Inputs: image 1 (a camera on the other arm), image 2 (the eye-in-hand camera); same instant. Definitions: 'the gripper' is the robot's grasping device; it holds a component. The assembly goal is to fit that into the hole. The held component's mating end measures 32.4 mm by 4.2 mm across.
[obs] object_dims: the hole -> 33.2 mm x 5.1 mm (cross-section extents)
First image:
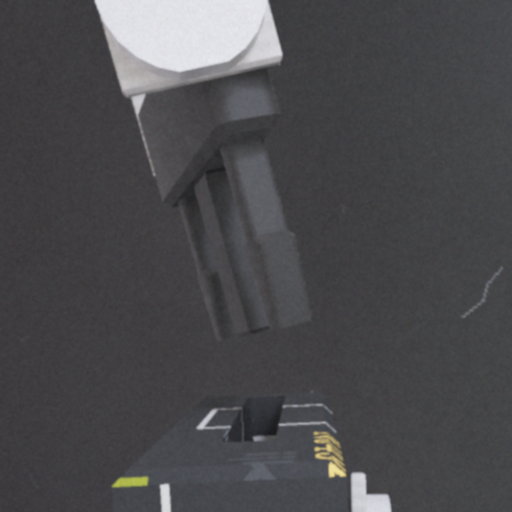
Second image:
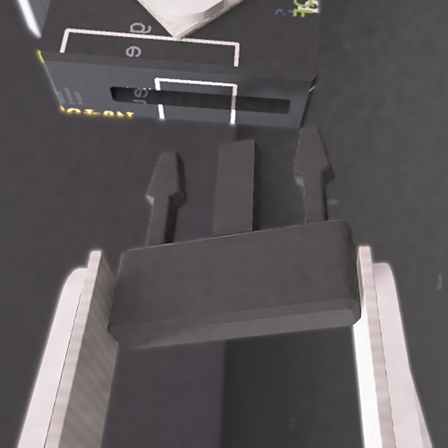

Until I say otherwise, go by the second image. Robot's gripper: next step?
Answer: Swing the component's rear end 12.9 deg farther from the camera, pivoting on its leading end. Roll it 20.3 deg clockwise, as seen from its rear end. Shift the component 7.6 mm left. Then slide it straight in.
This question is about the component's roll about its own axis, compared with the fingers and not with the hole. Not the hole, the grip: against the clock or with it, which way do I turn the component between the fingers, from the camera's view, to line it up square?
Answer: with
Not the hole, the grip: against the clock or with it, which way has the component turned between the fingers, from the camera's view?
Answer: against
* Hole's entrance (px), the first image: (259, 414)
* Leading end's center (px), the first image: (259, 331)
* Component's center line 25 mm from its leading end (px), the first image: (203, 133)
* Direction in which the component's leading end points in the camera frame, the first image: [0.26, 0.96, 0.10]
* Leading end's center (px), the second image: (240, 147)
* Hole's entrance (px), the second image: (202, 100)
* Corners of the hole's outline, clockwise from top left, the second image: (108, 86), (292, 99), (289, 114), (113, 101)
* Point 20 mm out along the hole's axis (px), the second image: (192, 200)
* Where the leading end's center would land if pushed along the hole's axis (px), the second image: (243, 103)
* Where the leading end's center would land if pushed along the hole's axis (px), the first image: (262, 405)
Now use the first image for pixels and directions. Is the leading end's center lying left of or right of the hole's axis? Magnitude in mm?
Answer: Right, 0.4 mm
